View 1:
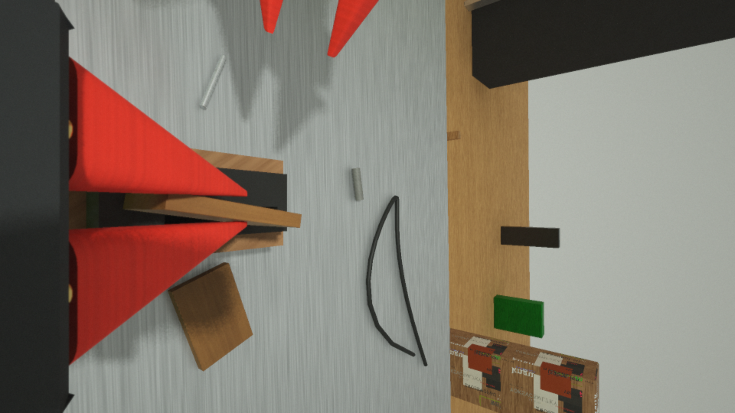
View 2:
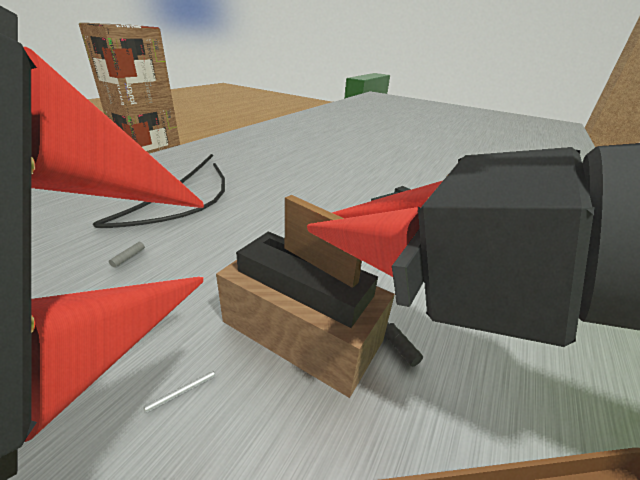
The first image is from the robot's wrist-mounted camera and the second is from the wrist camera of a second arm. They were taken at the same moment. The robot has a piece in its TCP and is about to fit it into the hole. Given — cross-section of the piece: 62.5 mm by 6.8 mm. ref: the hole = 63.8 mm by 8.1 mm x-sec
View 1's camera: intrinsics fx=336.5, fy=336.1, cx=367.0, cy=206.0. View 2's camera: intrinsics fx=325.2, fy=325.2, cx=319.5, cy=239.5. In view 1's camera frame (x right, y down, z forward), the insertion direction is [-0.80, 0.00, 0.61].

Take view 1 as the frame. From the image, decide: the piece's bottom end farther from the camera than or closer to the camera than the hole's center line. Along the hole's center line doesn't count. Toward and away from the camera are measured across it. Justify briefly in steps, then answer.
View 1: leading end at (197, 211), hole at (228, 214)
View 2: leading end at (319, 264), hole at (300, 255)
Let g be the gap along the axis, d the offset away from view 1's camera, and s the offset downward in view 1
s ≈ -1.2 mm
In view 1 it looks -14.6 mm out along the axis: 0.51 g + 0.86 d + 0.01 s = -14.6
In view 2 it looks -6.2 mm out along the axis: 0.81 g + 0.34 d + 0.48 s = -6.2
Solving: g = 0.2 mm, d = -17.1 mm
So: closer
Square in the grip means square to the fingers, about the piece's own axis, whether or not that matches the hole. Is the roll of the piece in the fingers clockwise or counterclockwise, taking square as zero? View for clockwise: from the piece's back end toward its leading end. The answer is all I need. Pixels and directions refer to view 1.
clockwise
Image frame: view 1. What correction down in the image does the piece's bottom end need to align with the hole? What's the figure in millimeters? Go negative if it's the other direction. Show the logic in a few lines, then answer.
Leading end at (197, 211), hole at (228, 214)
Gap along the axis ≈ 0.2 mm
Pushed straight in, it lands at (197, 211)
Its miss has a component of 2.2 px up in the image
Scale that way ≈ 1.93 px/mm
Offset = 2.2 / 1.93 = 1.1 mm
So: +1.1
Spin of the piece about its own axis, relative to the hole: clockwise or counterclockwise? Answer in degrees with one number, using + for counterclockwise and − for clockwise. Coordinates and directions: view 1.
-9
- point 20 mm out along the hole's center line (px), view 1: (250, 215)
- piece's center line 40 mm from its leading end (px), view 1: (243, 212)
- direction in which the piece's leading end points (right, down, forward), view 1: [-0.80, 0.00, 0.61]
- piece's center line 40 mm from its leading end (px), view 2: (322, 214)
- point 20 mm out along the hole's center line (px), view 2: (301, 231)
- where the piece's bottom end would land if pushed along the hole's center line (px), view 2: (319, 264)
